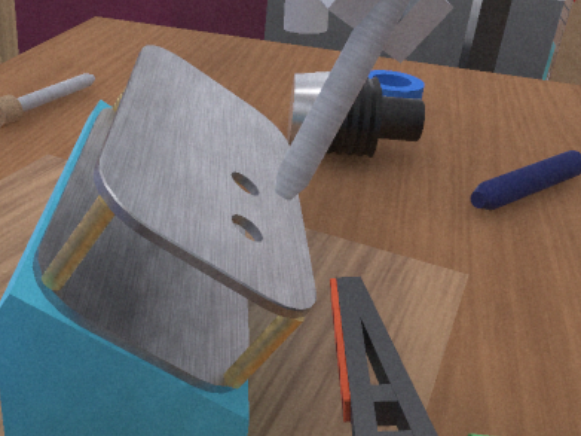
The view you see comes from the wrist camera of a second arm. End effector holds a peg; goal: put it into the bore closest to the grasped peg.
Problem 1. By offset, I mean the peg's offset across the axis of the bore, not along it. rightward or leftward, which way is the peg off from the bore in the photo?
rightward

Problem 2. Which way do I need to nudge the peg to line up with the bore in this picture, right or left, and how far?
Left, 1.5 mm

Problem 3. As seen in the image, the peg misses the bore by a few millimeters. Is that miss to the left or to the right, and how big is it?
To the right, 1.5 mm

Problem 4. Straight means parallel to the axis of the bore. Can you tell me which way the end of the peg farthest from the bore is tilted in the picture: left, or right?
Left

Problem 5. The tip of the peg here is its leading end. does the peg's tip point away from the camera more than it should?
no

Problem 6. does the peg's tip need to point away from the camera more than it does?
yes

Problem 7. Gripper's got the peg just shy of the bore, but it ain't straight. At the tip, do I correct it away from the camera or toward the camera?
Away
